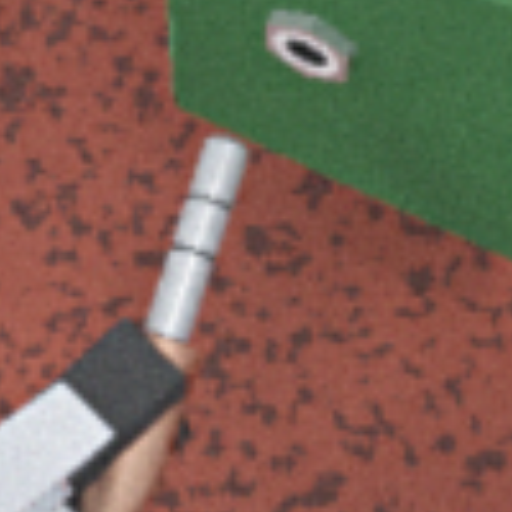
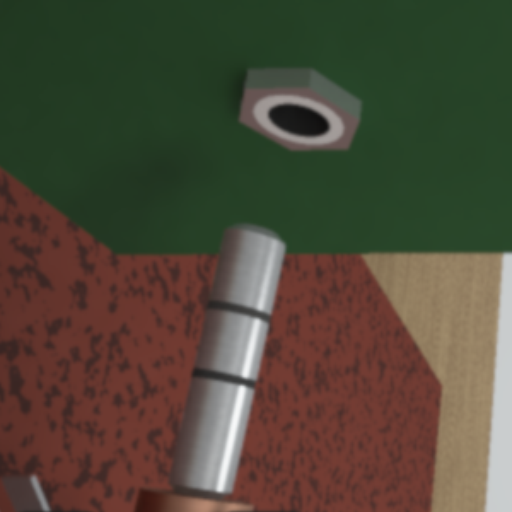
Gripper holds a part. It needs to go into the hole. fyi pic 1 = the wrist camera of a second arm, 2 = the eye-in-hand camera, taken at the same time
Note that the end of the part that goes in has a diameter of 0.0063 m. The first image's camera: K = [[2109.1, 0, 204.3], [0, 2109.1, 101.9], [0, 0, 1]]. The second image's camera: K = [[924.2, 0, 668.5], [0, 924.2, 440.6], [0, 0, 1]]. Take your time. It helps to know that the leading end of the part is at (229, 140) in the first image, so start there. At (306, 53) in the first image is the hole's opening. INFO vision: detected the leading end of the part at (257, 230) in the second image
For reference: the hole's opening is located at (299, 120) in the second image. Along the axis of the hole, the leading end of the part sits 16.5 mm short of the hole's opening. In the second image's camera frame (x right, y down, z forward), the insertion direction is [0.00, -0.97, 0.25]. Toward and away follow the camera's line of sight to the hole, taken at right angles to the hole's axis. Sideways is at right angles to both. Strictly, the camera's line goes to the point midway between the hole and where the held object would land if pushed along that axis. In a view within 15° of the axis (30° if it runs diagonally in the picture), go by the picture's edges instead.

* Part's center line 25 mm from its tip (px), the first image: (175, 308)
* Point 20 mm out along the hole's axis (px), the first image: (243, 168)
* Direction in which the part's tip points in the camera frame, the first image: [0.30, -0.92, 0.23]
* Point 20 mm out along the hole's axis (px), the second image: (282, 274)
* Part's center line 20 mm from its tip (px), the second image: (218, 406)
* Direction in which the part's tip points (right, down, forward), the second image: [0.17, -0.98, 0.09]
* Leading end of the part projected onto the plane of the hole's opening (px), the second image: (272, 100)
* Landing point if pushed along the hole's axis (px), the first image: (281, 46)
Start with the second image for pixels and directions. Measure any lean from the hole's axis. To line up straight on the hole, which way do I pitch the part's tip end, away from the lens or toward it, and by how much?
Away from the lens, 12°
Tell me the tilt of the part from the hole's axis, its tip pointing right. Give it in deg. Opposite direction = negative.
5
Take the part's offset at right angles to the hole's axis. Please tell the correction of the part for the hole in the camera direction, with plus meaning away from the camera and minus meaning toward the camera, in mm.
+2.9 mm
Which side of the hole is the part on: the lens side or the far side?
the lens side
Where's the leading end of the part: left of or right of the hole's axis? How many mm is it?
3.1 mm left
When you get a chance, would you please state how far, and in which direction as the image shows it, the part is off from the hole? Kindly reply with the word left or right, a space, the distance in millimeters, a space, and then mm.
left 3.1 mm
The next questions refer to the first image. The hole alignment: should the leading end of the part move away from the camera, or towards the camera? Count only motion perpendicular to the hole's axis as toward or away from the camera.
Towards
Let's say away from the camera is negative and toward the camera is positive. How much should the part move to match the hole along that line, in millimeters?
+2.2 mm
